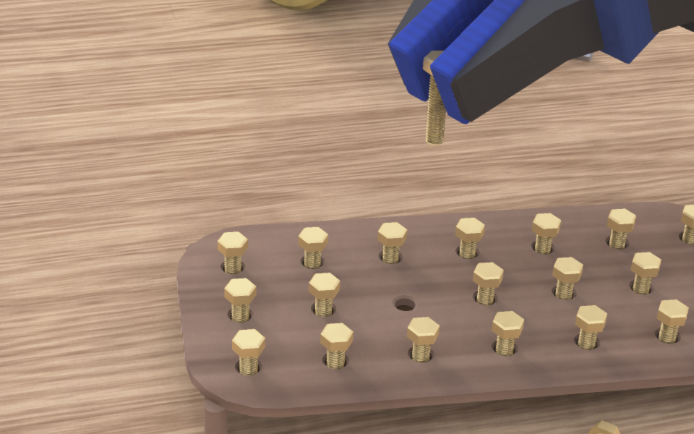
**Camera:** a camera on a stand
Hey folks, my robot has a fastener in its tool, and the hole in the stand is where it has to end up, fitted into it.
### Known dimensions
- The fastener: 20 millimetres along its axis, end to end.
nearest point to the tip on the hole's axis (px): (418, 142)
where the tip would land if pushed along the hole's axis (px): (420, 301)

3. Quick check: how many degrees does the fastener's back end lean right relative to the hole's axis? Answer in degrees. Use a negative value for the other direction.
-1

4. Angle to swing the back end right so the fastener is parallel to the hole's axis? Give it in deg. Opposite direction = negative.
+1
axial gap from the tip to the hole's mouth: 43.9 mm
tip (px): (434, 141)

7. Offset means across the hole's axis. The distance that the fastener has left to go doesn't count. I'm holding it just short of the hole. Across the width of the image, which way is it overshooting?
To the right.
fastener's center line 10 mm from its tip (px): (437, 100)
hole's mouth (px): (405, 303)
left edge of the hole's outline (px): (394, 302)

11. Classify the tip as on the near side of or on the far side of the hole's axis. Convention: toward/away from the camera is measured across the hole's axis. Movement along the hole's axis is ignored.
far side

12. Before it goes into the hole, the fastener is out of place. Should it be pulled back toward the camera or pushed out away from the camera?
Pulled back
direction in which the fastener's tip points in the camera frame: [-0.03, 0.83, 0.55]
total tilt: 2°
